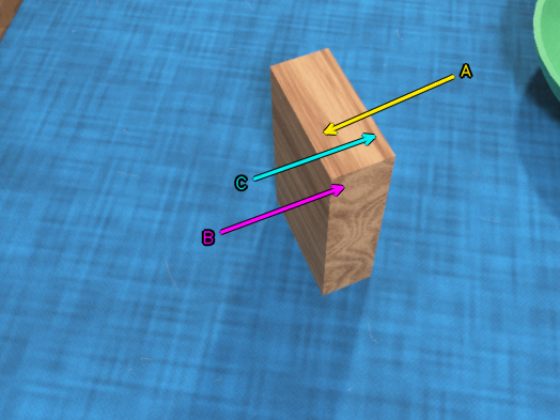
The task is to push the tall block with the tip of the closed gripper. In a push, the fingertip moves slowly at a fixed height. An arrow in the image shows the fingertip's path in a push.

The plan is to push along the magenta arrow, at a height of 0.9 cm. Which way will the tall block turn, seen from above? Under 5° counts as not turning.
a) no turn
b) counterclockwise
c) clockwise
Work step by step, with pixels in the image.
The push goes from [221, 232] to [342, 187].
In the image, it goes mostly right.
The center of mass is at [325, 182]. Projected to the push's height, it's at [322, 226].
The push's line passes above the center of mass.
Pushing right, above the center of mass, turns it clockwise.
Answer: c
